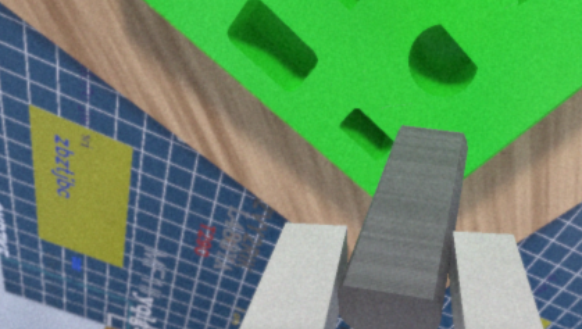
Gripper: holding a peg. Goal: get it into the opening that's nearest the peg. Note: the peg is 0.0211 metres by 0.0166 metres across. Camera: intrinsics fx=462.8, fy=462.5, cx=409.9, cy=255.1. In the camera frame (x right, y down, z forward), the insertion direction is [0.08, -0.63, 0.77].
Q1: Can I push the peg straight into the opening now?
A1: No. Swing the peg's rear end 5° right and 5° closer to the camera, pivoting on its leading end. Twist it 42° clockwise, as seen from its rear end. Move the peg 1.3 mm right and 11.2 mm closer to the camera. Then guide it straight in.

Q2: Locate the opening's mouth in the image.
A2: [443, 62]

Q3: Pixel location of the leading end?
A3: [431, 147]

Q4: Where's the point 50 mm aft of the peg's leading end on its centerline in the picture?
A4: [398, 272]

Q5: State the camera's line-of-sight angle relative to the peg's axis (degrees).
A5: 32°

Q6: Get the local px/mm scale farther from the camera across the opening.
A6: 3.0

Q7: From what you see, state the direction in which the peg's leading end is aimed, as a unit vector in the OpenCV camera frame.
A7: [0.17, -0.69, 0.70]

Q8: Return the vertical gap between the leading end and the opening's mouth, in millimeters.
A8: 42.1 mm

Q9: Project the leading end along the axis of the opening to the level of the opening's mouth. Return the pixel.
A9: [436, 94]
